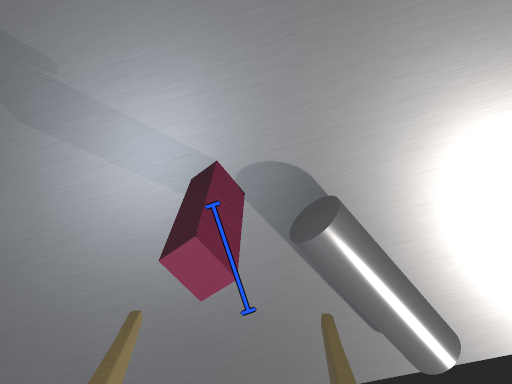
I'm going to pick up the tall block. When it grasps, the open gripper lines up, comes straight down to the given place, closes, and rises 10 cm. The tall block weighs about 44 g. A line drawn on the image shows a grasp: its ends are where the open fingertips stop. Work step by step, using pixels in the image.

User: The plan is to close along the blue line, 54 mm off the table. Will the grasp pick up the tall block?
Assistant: Open fingertips: (212, 205) and (248, 311)
Way in: a finger hits the tall block at (196, 236).
Answer: No
